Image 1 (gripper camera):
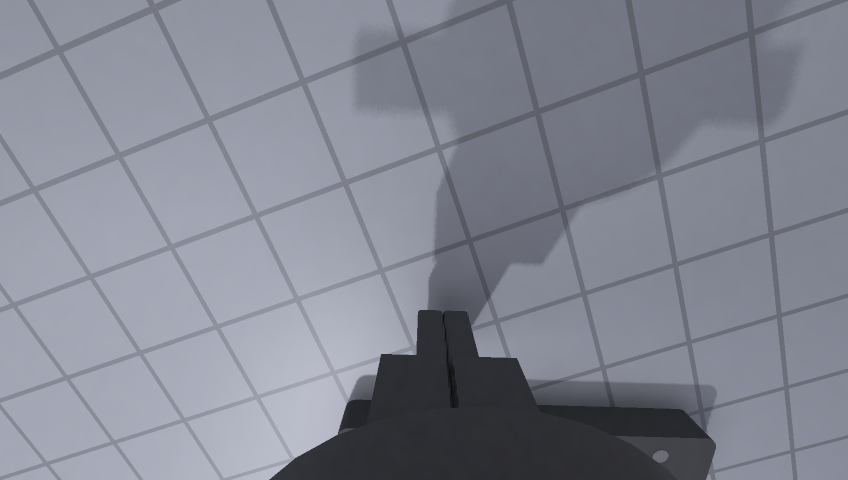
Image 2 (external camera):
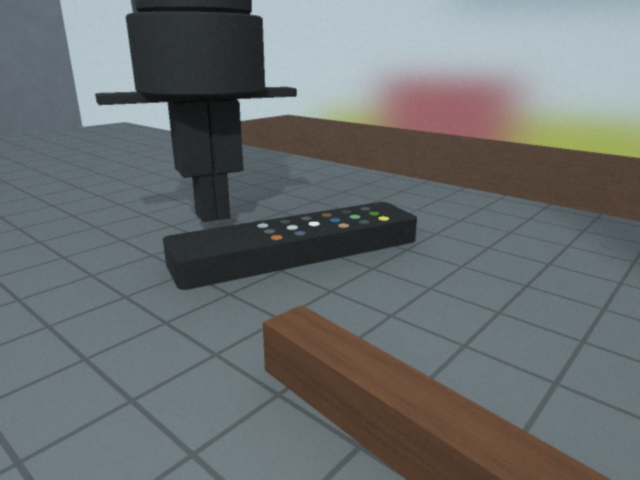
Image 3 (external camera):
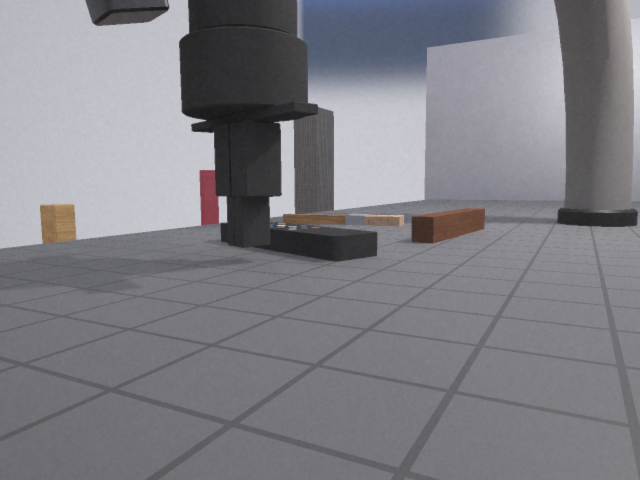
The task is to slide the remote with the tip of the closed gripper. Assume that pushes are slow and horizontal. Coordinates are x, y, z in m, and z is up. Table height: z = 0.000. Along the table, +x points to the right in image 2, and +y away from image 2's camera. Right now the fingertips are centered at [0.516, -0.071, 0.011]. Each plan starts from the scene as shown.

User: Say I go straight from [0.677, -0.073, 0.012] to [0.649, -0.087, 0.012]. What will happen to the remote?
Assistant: It slides along with almost no turn.

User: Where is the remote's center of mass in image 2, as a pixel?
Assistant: [298, 239]

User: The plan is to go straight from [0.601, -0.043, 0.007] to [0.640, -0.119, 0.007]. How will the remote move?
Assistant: It slides, and turns clockwise by about 40° (seen from above).

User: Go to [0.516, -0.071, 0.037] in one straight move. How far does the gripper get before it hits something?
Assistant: All the way

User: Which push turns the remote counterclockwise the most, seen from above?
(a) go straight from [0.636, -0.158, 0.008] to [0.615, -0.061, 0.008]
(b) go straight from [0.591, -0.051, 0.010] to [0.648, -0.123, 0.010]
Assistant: (a)

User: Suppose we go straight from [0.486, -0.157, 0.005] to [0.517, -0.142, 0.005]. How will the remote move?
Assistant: It slides along with almost no turn.

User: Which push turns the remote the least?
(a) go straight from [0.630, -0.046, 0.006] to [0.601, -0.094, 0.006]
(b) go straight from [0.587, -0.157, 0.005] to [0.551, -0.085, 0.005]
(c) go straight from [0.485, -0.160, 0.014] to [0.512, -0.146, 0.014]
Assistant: (c)

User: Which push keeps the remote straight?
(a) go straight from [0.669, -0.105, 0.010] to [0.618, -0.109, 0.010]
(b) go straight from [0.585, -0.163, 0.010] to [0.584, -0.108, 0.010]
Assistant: (b)

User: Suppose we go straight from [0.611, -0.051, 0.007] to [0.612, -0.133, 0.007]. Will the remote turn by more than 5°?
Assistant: Yes

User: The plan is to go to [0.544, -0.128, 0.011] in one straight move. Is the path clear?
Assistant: No

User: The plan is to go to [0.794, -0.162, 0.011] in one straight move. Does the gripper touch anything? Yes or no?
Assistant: Yes

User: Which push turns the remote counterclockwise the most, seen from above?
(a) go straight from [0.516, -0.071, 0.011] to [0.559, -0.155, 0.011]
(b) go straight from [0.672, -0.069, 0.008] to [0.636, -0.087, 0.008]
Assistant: (a)
